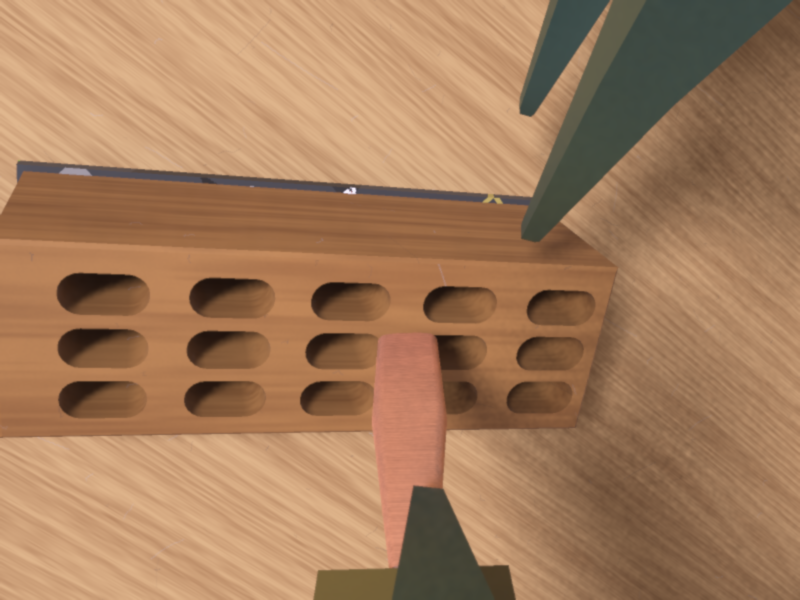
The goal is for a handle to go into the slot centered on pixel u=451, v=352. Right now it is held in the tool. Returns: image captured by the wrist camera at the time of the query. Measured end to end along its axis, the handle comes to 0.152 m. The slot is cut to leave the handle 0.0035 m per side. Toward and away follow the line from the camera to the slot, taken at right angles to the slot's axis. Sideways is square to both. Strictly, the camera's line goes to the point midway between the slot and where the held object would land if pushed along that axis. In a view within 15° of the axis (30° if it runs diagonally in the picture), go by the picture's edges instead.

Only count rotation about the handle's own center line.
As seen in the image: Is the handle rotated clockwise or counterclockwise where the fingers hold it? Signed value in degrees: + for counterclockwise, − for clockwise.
9

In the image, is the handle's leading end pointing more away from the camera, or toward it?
Away
